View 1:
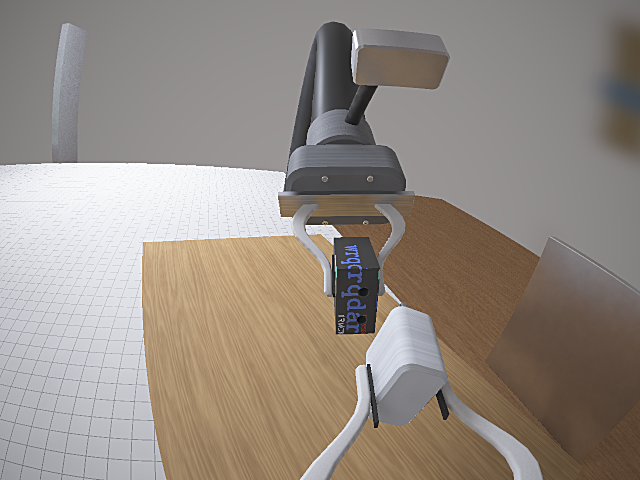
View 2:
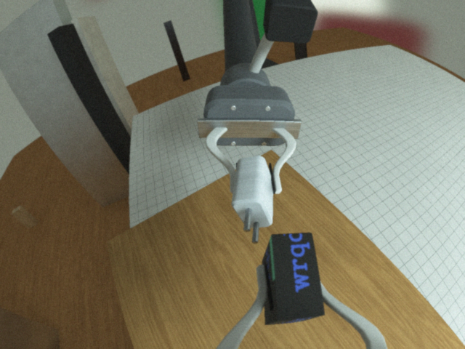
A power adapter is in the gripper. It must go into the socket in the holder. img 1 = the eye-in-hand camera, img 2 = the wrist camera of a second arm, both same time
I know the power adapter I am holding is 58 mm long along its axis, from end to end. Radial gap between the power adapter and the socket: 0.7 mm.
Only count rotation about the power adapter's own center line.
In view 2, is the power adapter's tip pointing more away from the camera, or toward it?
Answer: toward
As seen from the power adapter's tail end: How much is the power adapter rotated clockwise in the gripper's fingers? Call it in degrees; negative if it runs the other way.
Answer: 20.6
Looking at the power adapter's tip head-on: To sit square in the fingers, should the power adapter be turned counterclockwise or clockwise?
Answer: clockwise
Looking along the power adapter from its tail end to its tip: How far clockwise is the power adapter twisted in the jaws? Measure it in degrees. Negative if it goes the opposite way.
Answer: 20.6
